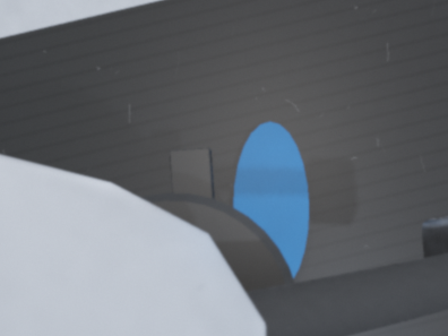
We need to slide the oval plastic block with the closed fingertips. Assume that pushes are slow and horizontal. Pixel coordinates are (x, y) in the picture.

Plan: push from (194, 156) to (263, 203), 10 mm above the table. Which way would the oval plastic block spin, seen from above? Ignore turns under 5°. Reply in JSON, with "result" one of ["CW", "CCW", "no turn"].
{"result": "no turn"}

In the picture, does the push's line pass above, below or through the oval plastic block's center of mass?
Through it

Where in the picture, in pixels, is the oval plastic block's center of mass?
(271, 208)

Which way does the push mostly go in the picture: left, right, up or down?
right
